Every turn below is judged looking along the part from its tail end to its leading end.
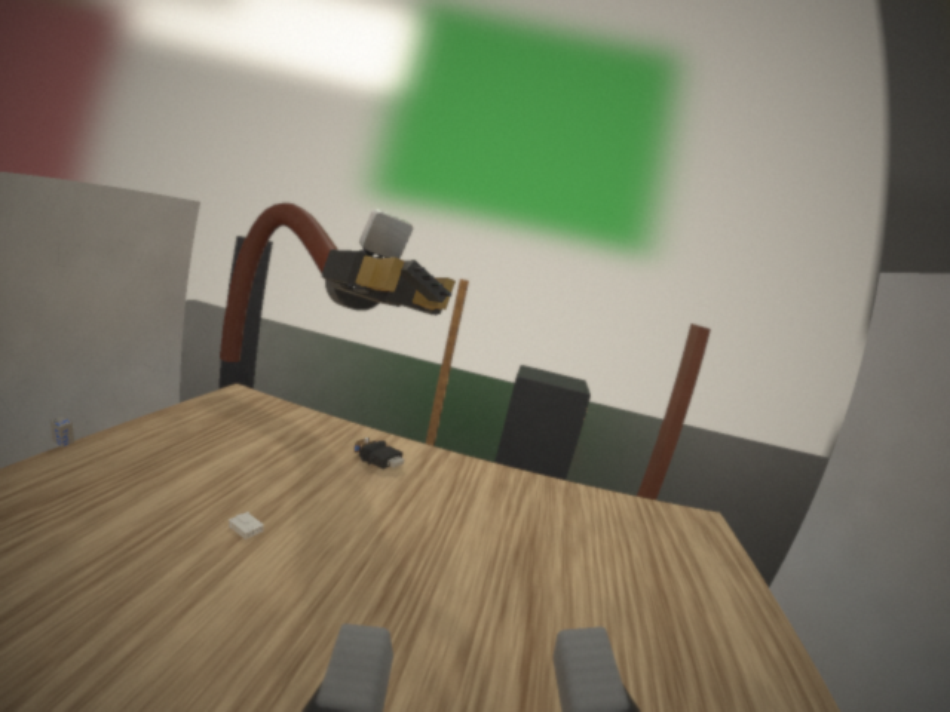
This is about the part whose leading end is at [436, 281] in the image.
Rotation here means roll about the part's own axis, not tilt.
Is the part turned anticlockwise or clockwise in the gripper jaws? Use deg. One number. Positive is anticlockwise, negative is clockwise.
21

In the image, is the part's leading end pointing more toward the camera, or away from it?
toward

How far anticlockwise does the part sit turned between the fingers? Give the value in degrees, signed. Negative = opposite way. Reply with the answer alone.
21
